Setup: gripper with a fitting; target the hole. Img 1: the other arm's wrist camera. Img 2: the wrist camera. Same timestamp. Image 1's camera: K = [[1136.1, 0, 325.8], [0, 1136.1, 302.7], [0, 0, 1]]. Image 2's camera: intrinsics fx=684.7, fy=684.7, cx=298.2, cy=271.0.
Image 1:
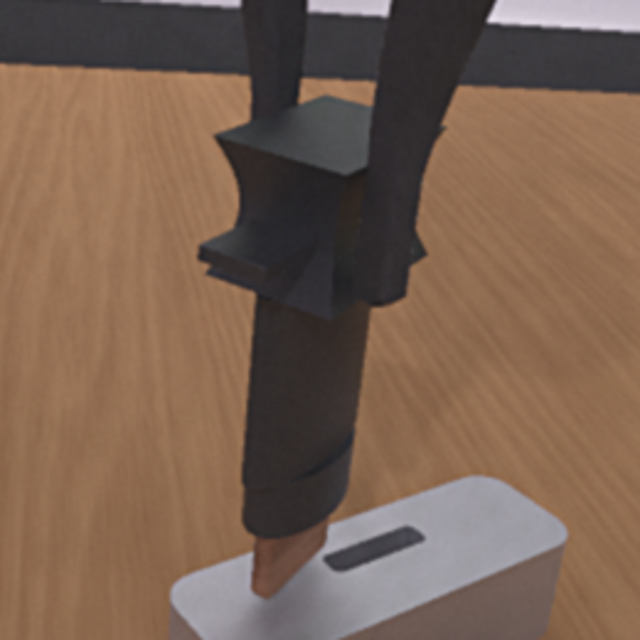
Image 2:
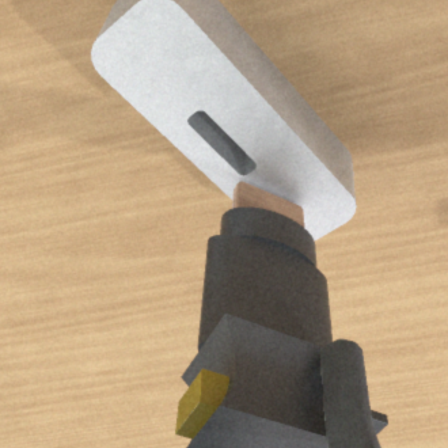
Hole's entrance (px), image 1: (375, 548)
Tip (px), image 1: (289, 567)
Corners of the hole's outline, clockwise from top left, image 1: (318, 557), (409, 523), (429, 539), (337, 575)
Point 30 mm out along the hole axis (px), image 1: (396, 391)
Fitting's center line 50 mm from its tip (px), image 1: (319, 285)
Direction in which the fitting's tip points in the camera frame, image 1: [-0.10, 0.89, 0.44]
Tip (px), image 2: (268, 198)
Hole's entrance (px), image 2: (222, 144)
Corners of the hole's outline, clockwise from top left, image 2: (184, 120), (201, 107), (259, 166), (242, 177)
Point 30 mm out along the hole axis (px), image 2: (209, 225)
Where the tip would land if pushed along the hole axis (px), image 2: (269, 193)
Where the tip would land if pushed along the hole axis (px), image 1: (288, 578)
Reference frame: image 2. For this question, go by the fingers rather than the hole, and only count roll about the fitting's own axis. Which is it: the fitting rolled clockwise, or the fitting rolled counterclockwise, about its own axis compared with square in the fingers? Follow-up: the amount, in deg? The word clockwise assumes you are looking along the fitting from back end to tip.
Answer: Counterclockwise, 26°
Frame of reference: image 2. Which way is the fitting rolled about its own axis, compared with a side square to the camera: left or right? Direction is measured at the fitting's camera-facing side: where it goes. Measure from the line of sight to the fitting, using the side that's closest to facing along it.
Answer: Right
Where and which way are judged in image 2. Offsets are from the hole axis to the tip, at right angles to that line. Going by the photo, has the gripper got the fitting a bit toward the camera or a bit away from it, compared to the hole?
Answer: A bit away from the camera, 12.5 mm.
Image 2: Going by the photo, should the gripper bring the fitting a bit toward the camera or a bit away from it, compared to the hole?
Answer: A bit toward the camera, 12.5 mm.
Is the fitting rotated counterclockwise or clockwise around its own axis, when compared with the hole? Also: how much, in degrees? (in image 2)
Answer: Counterclockwise, 22°
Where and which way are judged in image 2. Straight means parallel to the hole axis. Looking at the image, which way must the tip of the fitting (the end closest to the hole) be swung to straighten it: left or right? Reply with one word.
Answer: right
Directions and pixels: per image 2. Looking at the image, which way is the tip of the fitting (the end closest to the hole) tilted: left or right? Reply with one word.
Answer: left
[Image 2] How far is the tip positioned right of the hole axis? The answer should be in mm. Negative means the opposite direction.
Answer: 12.4
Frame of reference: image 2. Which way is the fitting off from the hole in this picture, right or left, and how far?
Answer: Right, 12.4 mm
